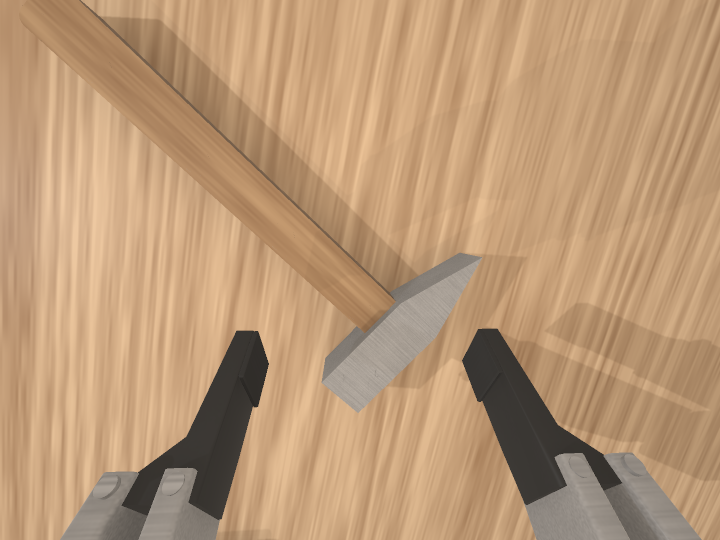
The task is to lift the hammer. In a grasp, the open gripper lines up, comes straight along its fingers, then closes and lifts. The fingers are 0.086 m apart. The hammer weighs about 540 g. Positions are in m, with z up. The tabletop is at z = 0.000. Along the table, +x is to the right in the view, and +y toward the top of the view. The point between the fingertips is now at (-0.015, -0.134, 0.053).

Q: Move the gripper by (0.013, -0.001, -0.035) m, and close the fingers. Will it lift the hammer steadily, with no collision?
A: No.

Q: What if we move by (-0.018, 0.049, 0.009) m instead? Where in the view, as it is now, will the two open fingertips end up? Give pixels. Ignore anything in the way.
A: (193, 227) and (440, 230)

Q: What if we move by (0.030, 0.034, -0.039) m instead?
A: (339, 255) and (492, 256)

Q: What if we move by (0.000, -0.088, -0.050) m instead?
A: (295, 440) and (425, 436)

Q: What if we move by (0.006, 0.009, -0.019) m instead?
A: (288, 311) and (463, 311)

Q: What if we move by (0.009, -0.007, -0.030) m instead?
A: (299, 333) and (457, 332)

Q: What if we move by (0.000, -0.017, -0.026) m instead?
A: (281, 356) and (444, 354)

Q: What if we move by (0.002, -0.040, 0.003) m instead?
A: (272, 440) and (470, 433)
